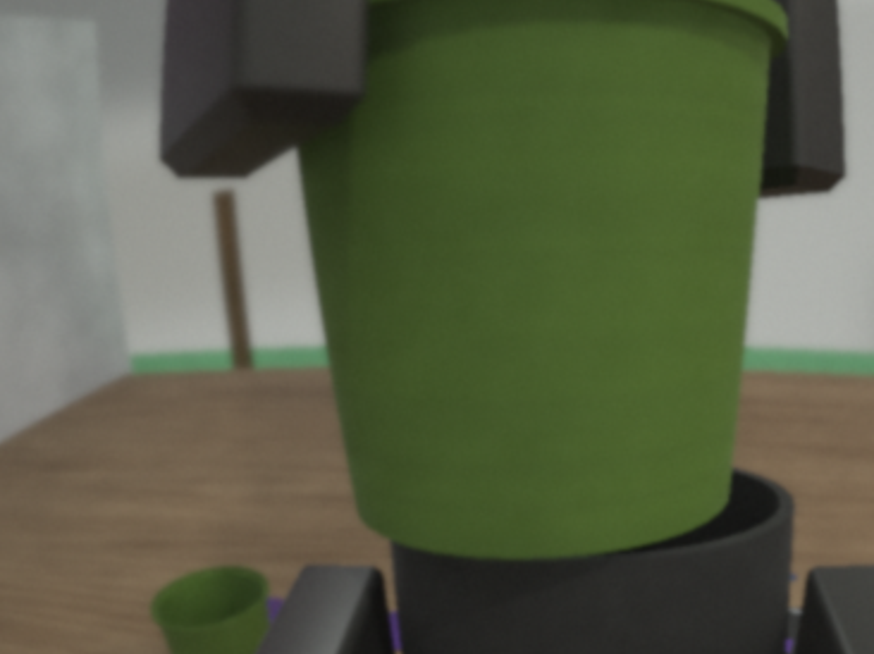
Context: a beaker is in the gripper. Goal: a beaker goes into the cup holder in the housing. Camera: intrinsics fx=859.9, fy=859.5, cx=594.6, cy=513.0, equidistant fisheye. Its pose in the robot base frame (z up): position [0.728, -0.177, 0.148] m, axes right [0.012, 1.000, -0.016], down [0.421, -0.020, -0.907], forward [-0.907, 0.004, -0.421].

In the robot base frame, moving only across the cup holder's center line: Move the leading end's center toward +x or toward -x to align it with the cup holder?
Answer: -x
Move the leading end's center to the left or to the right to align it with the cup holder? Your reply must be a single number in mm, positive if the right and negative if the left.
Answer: 4.9
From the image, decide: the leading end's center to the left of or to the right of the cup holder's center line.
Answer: left
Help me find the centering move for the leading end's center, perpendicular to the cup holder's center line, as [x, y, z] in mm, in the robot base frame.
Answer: [-5.1, 4.7, -0.8]
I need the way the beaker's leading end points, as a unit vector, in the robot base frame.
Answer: [0.11, 0.01, -0.99]
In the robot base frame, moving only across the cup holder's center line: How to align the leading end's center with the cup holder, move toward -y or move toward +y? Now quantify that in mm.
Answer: +y, 4.7 mm
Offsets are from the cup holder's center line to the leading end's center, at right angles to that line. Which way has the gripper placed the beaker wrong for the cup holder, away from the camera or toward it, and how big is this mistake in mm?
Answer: Toward the camera, 5.0 mm.
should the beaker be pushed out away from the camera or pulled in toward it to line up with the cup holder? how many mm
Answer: pushed out away from the camera, 5.0 mm
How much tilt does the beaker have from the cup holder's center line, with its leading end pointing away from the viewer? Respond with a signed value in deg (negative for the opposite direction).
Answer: 3
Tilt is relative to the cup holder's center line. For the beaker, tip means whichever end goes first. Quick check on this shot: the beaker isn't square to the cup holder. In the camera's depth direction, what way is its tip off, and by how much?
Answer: Away from the camera, 3°
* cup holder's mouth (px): (590, 495)
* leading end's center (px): (542, 489)
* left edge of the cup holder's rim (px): (404, 500)
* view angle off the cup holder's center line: 76 deg
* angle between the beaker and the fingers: 6 deg
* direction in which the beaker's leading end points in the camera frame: [0.02, 0.95, 0.32]
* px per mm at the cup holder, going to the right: 9.7
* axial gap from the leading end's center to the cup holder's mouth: 2.1 mm
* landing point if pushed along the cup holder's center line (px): (542, 509)
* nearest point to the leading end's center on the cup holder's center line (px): (590, 476)
